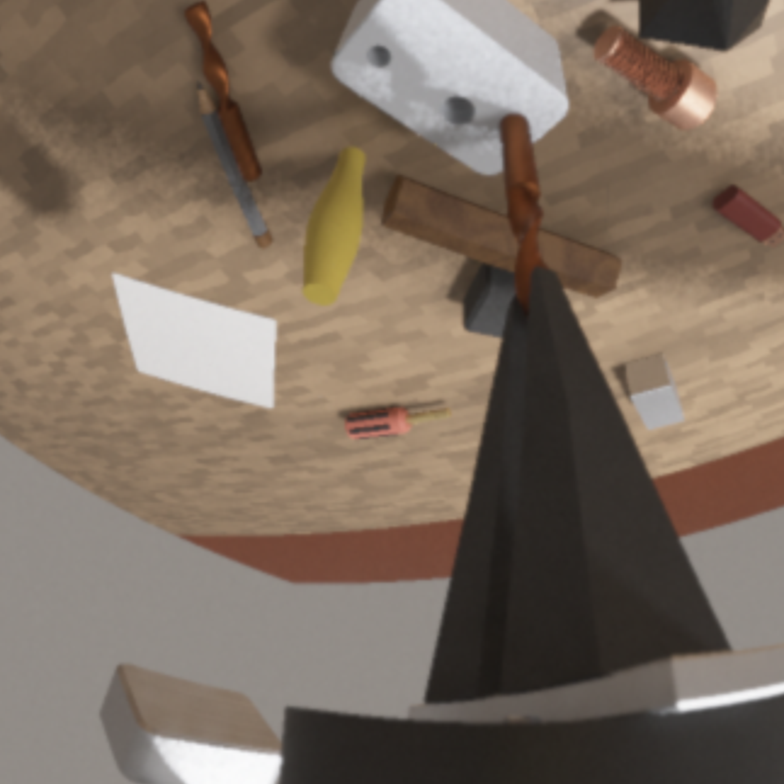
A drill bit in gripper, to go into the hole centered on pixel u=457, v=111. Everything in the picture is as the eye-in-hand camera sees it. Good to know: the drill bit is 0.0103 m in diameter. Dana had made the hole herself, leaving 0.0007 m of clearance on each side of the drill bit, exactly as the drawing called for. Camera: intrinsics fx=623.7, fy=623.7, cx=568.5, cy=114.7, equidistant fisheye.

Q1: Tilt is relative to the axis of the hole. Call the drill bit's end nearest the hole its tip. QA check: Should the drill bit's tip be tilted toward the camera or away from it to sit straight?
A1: The tip should be tilted 2° toward the camera.

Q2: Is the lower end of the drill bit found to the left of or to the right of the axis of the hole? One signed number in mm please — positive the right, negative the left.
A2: 19.2

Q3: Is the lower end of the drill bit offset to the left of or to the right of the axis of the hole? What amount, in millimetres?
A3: right, 19.2 mm

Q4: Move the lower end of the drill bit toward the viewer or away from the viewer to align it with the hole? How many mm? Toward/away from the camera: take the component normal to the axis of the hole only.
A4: toward, 4.5 mm
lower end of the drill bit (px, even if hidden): (514, 123)
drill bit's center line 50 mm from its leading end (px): (527, 224)
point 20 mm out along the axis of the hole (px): (454, 148)
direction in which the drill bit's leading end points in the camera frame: [-0.14, -0.55, 0.83]
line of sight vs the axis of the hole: 35 deg
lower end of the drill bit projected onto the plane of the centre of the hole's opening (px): (514, 122)
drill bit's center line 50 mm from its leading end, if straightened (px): (519, 229)
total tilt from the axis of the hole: 3 deg
